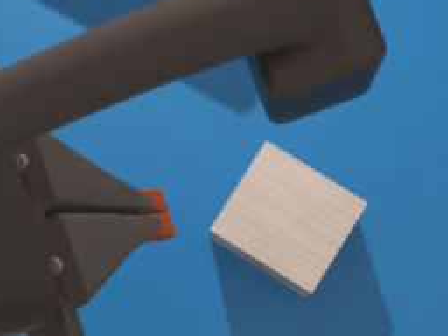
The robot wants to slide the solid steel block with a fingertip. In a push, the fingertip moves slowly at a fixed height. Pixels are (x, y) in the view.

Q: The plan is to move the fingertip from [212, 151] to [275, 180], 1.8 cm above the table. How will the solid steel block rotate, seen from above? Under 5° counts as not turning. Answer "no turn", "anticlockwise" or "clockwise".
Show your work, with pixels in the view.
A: In the view, it goes mostly right.
The center of mass is at [286, 221].
The push's line passes above the center of mass.
Pushing right, above the center of mass, turns it clockwise.
Answer: clockwise
